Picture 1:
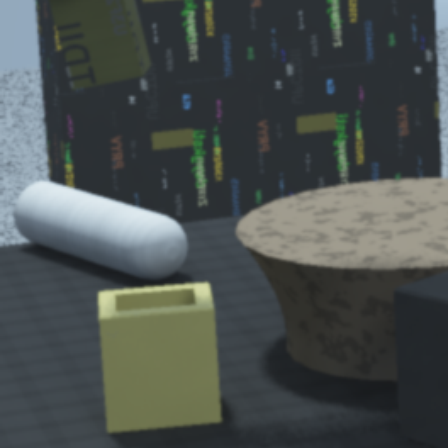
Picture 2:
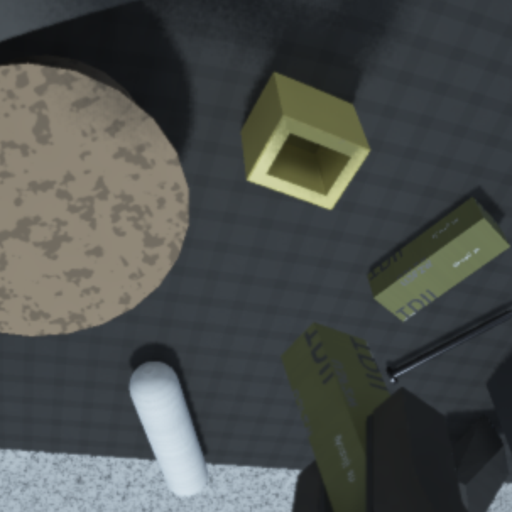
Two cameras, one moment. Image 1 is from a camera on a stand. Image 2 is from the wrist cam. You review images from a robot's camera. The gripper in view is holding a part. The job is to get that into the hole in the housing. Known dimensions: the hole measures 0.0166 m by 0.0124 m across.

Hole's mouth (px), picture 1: [155, 299]
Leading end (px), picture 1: [111, 77]
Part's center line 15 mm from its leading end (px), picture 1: [94, 9]
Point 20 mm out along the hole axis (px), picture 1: [149, 207]
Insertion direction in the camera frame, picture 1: [0.03, 0.98, 0.21]
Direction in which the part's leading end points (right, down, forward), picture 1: [0.20, 0.95, 0.22]
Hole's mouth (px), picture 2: [308, 165]
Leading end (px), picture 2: [324, 348]
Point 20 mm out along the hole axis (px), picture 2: [320, 212]
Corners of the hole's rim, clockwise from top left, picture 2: [289, 132], [351, 157], [326, 196], [265, 174]
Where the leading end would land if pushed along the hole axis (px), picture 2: [298, 222]
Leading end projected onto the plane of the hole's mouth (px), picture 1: [126, 280]
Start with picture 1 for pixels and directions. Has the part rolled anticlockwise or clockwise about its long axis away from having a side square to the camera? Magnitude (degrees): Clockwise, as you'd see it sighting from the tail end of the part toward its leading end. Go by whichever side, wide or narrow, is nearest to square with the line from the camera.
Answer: Clockwise, 12°
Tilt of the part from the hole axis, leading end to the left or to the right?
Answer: Right
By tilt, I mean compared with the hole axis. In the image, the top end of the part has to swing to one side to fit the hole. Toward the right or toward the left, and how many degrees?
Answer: Toward the right, 10°
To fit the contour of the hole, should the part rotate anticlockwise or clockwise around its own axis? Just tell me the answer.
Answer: Anticlockwise
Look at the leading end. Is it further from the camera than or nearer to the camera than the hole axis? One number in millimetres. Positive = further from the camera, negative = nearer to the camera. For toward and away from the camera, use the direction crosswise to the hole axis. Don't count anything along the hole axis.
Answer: 16.1
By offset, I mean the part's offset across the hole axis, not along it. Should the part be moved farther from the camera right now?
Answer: No
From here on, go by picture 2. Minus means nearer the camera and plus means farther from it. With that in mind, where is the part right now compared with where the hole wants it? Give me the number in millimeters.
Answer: +16.3 mm
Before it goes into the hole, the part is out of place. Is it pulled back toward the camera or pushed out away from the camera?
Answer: Pushed out
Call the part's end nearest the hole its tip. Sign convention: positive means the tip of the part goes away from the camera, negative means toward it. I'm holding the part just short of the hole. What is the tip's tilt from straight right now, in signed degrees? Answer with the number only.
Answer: -7
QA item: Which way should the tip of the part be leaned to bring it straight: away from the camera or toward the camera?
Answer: The tip should be leaned 7° away from the camera.
